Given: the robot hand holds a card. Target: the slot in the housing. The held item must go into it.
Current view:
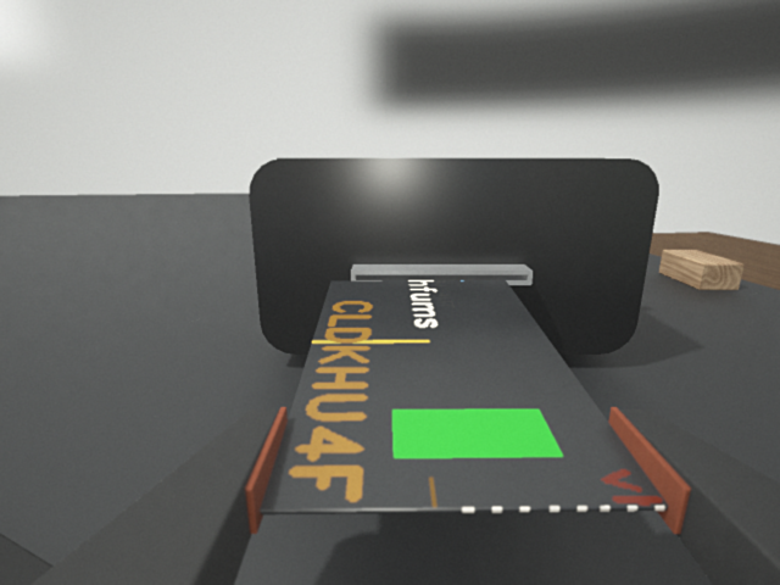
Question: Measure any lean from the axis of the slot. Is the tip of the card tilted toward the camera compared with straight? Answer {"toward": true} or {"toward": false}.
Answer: {"toward": true}
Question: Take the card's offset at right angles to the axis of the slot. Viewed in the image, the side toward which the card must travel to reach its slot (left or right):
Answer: Right
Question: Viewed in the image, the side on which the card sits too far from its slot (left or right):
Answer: Left
